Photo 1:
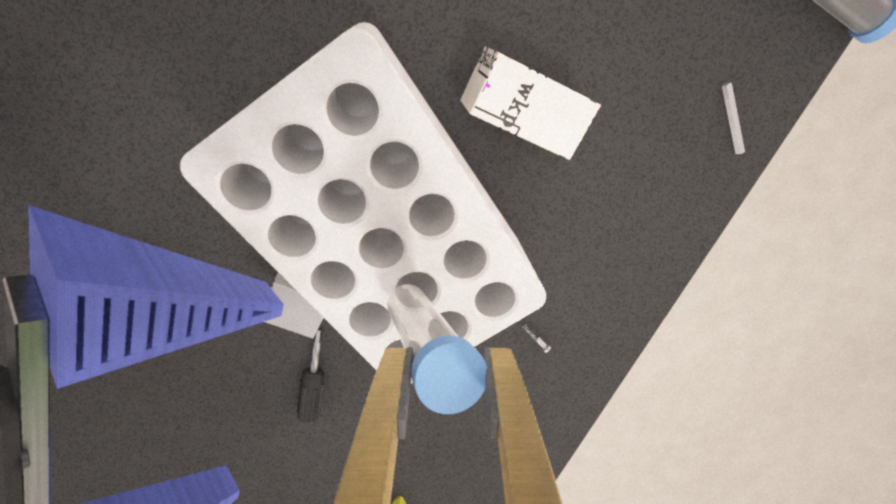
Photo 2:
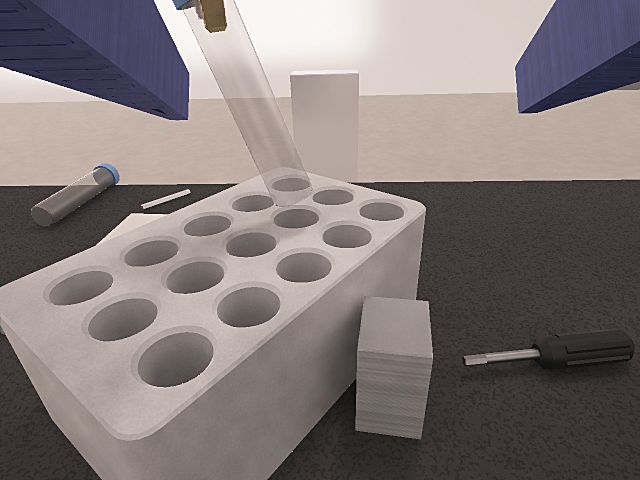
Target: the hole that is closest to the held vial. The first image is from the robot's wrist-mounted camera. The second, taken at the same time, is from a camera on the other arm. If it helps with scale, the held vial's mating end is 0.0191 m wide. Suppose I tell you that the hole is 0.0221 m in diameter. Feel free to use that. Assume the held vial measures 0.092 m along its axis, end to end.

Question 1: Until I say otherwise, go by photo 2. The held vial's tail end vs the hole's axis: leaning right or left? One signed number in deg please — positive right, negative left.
-19
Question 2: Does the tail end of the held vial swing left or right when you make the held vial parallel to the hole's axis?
Right
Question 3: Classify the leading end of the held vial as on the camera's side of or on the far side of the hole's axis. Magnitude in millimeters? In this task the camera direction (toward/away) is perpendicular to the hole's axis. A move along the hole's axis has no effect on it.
Camera's side, 6 mm
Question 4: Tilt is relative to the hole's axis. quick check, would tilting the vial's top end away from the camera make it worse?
yes
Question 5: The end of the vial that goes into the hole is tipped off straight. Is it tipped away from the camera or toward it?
toward
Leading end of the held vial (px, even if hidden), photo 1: x=406, y=303
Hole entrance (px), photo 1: x=416, y=291
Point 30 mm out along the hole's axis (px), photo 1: x=419, y=326
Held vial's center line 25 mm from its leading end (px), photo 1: x=415, y=317
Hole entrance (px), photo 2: x=296, y=215
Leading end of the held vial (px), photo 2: x=294, y=197
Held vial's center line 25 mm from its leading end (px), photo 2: x=271, y=146
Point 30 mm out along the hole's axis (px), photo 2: x=292, y=156
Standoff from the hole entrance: 12 mm
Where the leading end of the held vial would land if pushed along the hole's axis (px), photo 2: x=295, y=221
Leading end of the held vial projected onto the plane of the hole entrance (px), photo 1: x=405, y=289
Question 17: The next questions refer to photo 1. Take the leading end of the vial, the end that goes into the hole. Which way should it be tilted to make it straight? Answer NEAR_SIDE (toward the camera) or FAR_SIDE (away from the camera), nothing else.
NEAR_SIDE
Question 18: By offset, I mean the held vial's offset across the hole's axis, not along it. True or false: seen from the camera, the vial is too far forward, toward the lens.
True
